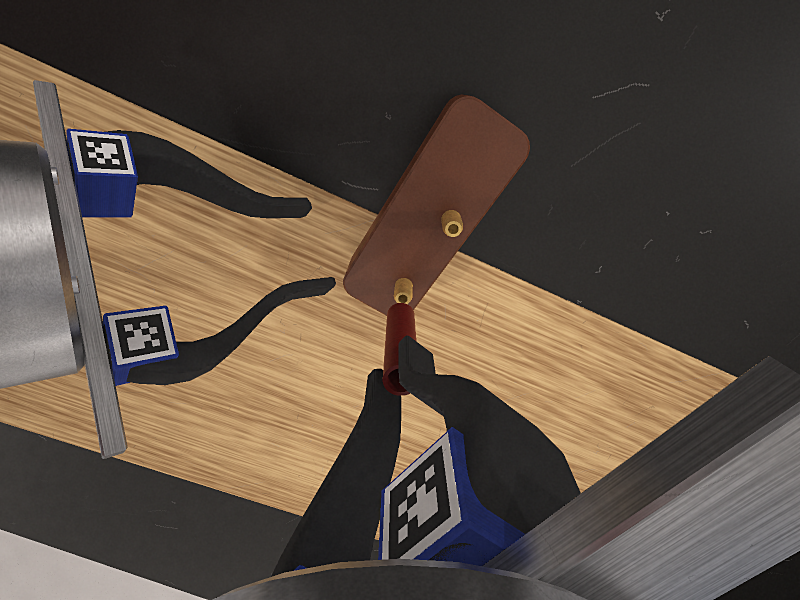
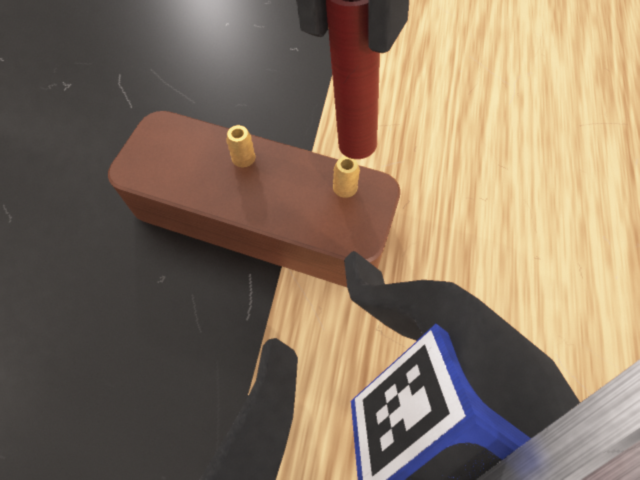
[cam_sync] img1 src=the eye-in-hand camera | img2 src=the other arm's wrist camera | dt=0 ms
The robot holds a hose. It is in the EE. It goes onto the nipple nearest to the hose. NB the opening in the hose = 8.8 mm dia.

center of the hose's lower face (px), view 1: [400, 315]
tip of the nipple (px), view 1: [402, 298]
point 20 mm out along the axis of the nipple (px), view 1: [401, 322]
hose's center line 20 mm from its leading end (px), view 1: [400, 337]
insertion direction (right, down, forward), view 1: [0.04, -0.47, 0.88]
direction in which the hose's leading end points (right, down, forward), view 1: [0.00, -0.39, 0.92]
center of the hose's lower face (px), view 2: [357, 144]
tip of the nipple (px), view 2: [347, 164]
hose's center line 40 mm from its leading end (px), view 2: [354, 25]
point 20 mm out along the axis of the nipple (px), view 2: [351, 120]
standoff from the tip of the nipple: 9.8 mm
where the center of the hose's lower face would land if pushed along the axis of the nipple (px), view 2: [355, 164]
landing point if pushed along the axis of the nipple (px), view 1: [401, 304]
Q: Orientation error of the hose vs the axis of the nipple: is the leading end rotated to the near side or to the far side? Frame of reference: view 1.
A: far side
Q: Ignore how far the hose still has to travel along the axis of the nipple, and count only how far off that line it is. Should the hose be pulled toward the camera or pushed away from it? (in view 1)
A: pulled
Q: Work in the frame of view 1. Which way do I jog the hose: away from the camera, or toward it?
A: toward
